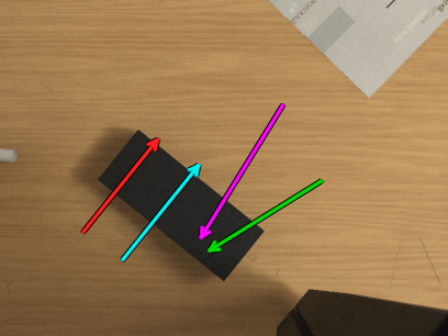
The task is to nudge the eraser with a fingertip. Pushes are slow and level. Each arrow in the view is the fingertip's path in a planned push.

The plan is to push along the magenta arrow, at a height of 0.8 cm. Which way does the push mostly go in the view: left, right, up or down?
down

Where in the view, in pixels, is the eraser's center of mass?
(181, 204)

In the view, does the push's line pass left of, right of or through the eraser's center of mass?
Right of it

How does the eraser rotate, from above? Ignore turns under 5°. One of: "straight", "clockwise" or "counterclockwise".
clockwise
